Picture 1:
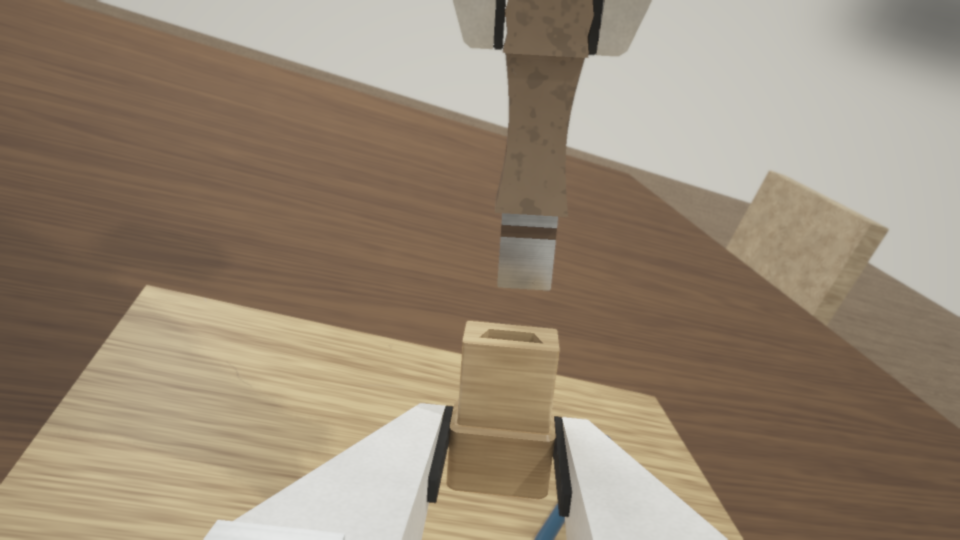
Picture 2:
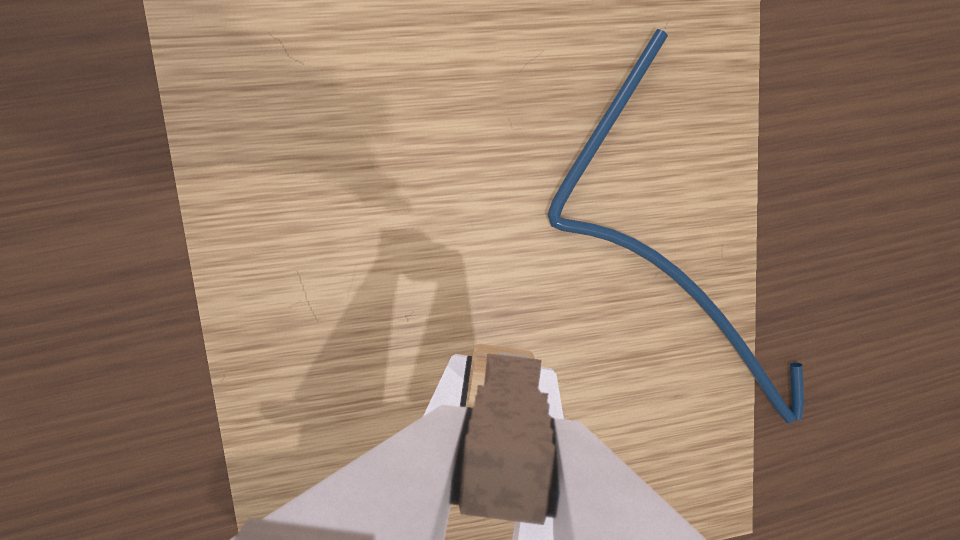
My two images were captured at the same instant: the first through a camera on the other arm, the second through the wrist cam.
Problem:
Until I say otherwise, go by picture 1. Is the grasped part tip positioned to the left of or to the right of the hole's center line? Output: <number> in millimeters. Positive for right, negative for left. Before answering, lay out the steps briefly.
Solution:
Tip at (523, 285), hole at (511, 335)
Gap along the axis ≈ 6.7 mm
Pushed straight in, it lands at (520, 312)
Its miss has a component of 7.0 px right
Scale that way ≈ 4.4 px/mm
Offset = 7.0 / 4.4 = 1.6 mm
So: 1.6

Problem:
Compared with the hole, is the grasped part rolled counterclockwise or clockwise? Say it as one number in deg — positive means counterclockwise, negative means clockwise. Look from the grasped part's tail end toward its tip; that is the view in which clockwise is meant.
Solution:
2

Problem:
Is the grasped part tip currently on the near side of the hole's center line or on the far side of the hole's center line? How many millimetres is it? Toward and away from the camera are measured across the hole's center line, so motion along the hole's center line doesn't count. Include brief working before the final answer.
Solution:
Picture 1: tip at (523, 285), hole at (511, 335)
Picture 2: tip at (513, 358), hole at (501, 392)
Let g be the gap along the axis, d the offset away from picture 1's camera, and s the offset to the right in picture 1
s ≈ 1.6 mm
In picture 1 it looks 11.8 mm out along the axis: 0.91 g + 0.42 d = 11.8
In picture 2 it looks -10.8 mm out along the axis: 0.29 g - 0.95 d + 0.12 s = -10.8
Solving: g = 6.7 mm, d = 13.6 mm
So: 13.6 mm to the far side

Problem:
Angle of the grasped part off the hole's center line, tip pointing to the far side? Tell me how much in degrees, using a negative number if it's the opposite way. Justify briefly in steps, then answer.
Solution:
If it were straight, the grasped part would be seen about 70° from end-on
It's seen about 68° from end-on
Its tail end leans 70 - 68 = 2° to the near side, so its tip points to the far side
So: 2

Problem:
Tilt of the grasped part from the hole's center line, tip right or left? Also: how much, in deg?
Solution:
1° right
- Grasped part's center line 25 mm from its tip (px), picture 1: (532, 181)
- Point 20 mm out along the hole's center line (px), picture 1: (519, 248)
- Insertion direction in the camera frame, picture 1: [-0.07, 0.94, 0.33]
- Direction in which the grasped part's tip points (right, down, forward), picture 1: [-0.05, 0.93, 0.36]
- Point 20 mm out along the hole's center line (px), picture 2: (500, 412)
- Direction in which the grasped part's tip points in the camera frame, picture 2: [0.07, -0.13, 0.99]
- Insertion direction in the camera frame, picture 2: [0.05, -0.10, 0.99]
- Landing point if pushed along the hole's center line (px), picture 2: (513, 353)
